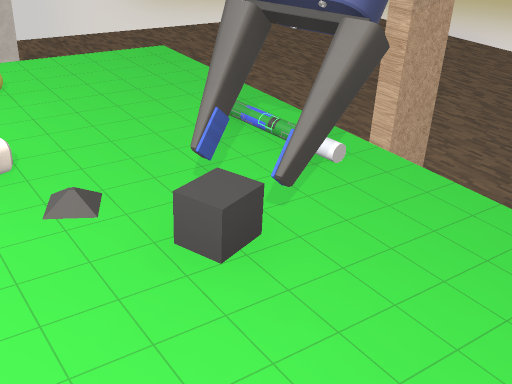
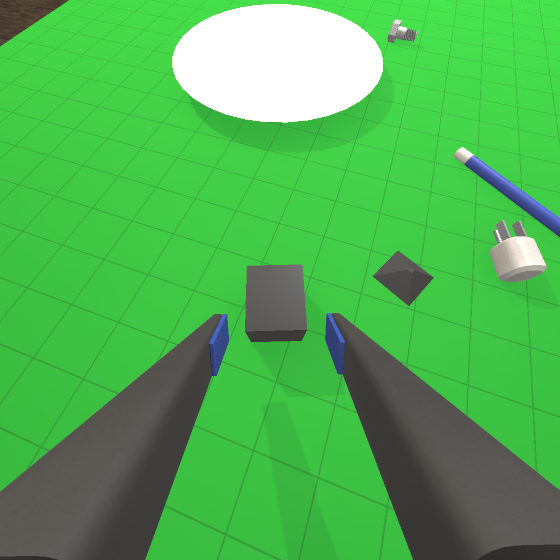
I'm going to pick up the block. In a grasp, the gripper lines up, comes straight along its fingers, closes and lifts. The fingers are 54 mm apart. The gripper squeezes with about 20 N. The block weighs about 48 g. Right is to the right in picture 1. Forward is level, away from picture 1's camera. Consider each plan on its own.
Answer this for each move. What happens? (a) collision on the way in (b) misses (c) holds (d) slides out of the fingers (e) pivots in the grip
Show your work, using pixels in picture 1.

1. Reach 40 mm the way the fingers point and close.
Open fingertips: (178, 214) and (248, 243)
Their height above the table: 10 mm
Way in: clear.
The fingers overlap it by 37 mm from their tips.
Width at the pads: 35 mm
Once gripped, the pads press on it head-on.
Weight: about 48 g
Center of mass: (219, 213)
The pads can hold that.
Answer: c

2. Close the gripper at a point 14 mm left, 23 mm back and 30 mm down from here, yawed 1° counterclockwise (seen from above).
Open fingertips: (177, 215) and (249, 244)
Their height above the table: 10 mm
Way in: clear.
The fingers overlap it by 38 mm from their tips.
Width at the pads: 35 mm
Once gripped, the pads press on it head-on.
Weight: about 48 g
Center of mass: (219, 213)
The pads can hold that.
Answer: c

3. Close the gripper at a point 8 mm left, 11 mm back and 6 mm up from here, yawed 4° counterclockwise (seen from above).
Open fingertips: (188, 155) and (265, 178)
Their height above the table: 46 mm
Way in: clear.
Between the pads: nothing. They close 7 mm short of it.
Answer: b

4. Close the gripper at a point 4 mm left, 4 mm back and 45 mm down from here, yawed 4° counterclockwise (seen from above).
Open fingertips: (196, 221) and (267, 247)
Their height above the table: -5 mm
Way in: a finger hits the table at (206, 207).
Answer: a

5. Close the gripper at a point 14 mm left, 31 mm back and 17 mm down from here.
Open fingertips: (176, 202) and (250, 231)
Their height above the table: 23 mm
Way in: clear.
The fingers overlap it by 23 mm from their tips.
Width at the pads: 35 mm
Once gripped, the pads press on it head-on.
Weight: about 48 g
Center of mass: (219, 213)
The pads can hold that.
Answer: c

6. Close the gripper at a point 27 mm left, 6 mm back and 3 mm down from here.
Open fingertips: (160, 163) and (230, 188)
Their height above the table: 37 mm
Way in: a finger hits the block at (241, 186).
Answer: a

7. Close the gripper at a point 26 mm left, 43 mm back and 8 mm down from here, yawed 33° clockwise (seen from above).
Open fingertips: (175, 191) and (203, 237)
Their height above the table: 32 mm
Way in: a finger hits the block at (195, 182).
Answer: a

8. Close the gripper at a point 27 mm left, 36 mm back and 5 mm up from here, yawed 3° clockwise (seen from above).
Open fingertips: (153, 170) and (224, 200)
Their height above the table: 46 mm
Way in: clear.
Between the pads: nothing. They close 7 mm to the side of it.
Answer: b
